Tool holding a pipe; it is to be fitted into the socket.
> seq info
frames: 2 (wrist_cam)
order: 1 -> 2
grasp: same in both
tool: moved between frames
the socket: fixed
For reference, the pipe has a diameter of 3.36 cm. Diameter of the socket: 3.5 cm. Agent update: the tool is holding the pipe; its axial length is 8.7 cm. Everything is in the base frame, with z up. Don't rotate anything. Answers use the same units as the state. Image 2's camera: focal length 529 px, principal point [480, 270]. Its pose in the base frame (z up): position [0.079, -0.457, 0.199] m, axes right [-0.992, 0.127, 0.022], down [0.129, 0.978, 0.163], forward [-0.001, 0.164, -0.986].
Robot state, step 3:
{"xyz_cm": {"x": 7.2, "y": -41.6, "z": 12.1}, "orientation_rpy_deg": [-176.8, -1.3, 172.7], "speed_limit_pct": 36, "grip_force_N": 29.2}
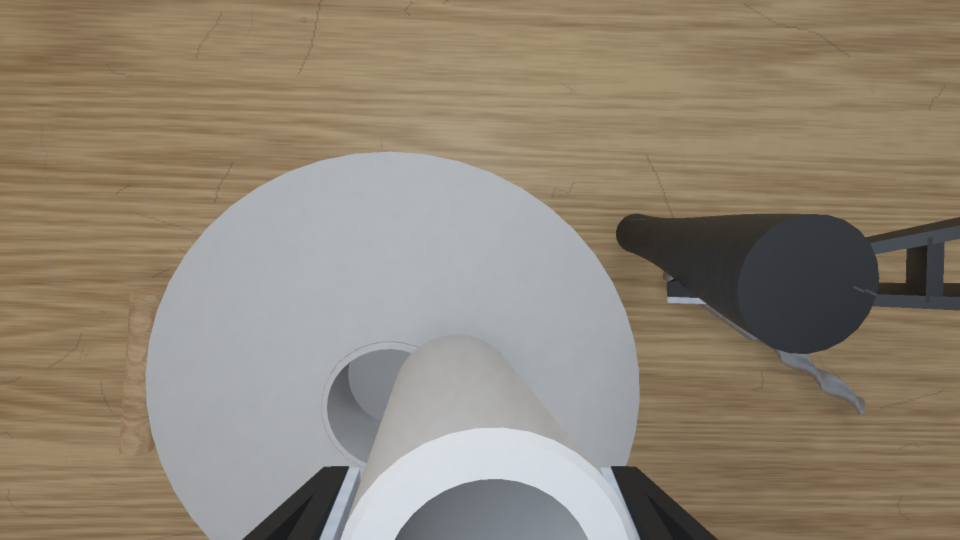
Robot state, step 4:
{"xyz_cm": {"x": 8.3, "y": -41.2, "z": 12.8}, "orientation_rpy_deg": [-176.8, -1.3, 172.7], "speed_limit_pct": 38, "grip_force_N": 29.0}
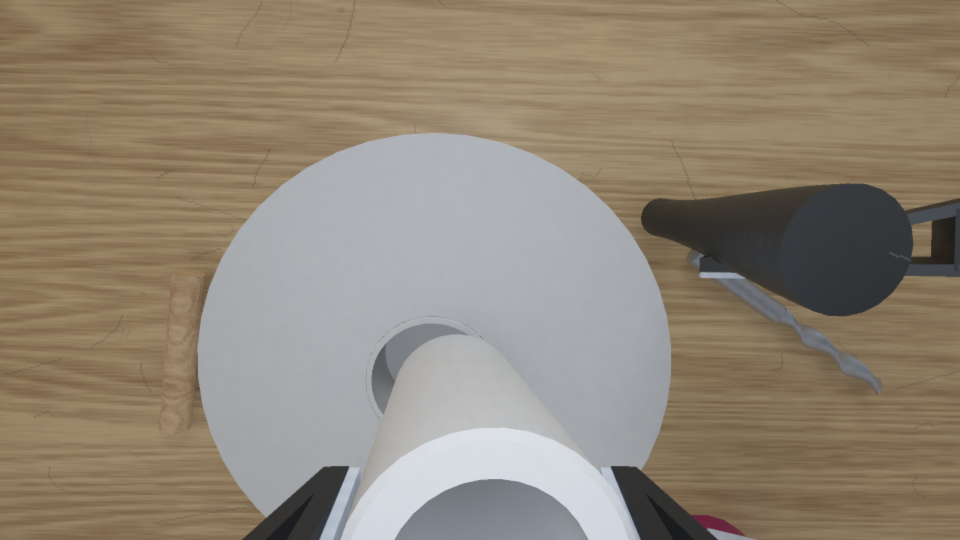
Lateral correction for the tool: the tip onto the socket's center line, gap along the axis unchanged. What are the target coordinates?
{"x": 9.0, "y": -41.3, "z": 12.8}
